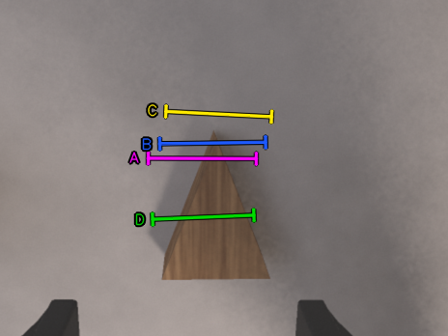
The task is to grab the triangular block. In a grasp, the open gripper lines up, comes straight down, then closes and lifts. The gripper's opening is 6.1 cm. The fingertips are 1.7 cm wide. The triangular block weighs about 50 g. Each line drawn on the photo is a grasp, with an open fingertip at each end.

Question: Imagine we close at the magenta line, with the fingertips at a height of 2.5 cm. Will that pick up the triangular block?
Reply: Yes.
